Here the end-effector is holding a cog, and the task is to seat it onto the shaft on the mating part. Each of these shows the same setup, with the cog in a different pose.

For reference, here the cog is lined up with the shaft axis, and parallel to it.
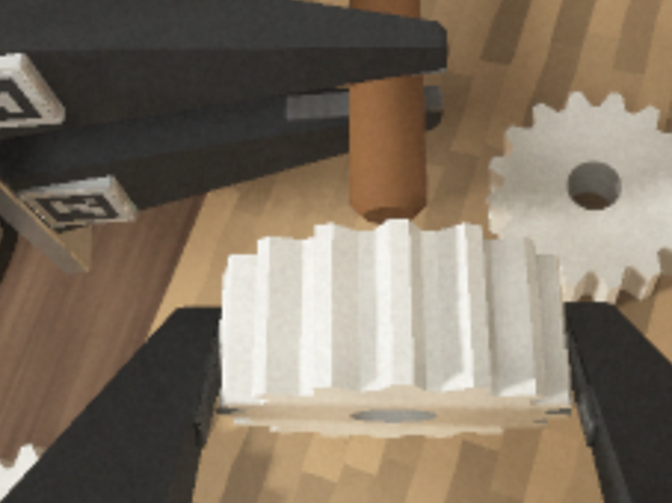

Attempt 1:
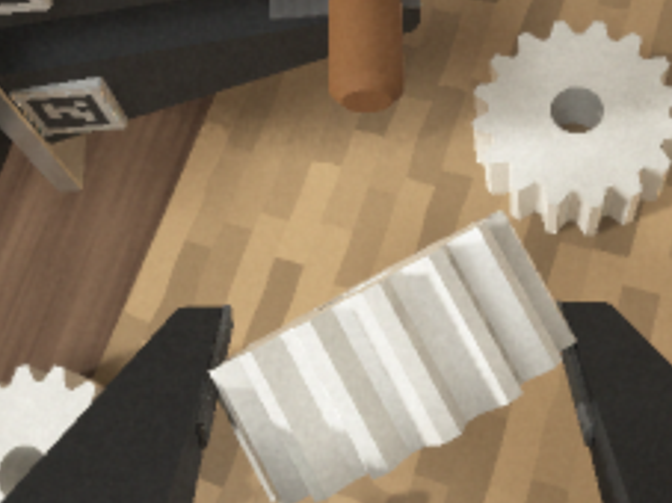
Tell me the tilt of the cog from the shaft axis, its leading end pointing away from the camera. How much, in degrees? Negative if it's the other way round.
-17
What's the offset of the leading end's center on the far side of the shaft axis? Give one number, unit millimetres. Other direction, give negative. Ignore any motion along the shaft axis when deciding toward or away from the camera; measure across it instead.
+1.9
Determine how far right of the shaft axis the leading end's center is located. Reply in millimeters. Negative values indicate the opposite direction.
-2.0
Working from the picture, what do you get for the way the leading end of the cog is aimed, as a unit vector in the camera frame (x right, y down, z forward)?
[-0.48, -0.87, 0.10]

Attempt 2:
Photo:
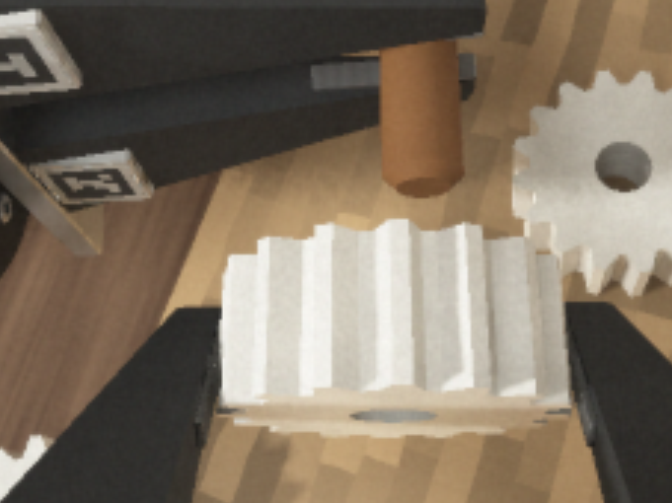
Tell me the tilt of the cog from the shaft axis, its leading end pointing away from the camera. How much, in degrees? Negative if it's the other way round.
0
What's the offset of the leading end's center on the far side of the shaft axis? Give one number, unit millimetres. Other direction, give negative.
+8.3
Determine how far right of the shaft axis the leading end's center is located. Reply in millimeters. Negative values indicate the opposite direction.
-5.1
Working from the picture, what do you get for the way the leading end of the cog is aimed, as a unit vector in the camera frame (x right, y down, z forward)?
[0.00, -0.92, 0.39]

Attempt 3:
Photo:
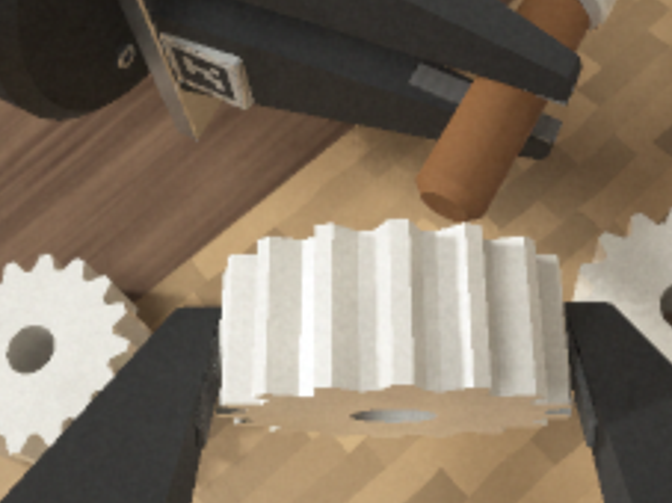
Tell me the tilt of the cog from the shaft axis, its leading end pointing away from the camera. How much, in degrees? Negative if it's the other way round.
+3
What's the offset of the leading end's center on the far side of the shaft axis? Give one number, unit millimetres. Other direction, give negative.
-0.1
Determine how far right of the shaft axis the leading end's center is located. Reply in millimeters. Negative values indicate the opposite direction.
-1.7
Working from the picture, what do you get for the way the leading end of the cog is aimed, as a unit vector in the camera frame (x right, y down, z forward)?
[0.00, -0.92, 0.39]

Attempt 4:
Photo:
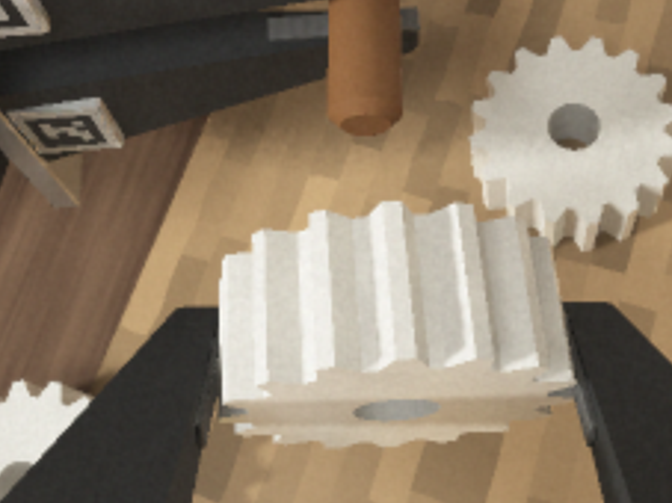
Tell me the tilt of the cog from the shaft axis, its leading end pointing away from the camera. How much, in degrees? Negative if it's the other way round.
+5
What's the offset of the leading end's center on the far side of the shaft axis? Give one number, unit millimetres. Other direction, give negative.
+1.6
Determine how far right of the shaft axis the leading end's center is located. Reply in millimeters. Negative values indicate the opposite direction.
+2.6
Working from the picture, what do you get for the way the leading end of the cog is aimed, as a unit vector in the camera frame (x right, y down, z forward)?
[-0.05, -0.88, 0.47]

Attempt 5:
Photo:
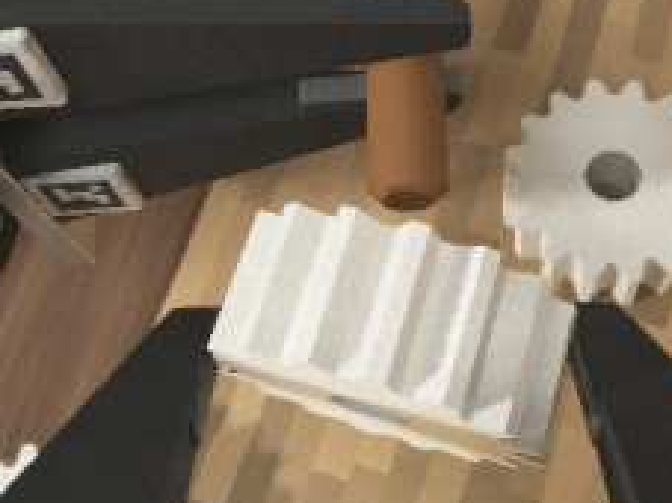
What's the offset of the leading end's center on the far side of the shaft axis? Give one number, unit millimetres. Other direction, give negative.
+7.0
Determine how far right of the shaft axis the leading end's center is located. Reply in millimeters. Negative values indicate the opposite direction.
-0.2
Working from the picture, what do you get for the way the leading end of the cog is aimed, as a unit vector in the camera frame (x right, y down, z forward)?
[0.31, -0.88, 0.35]
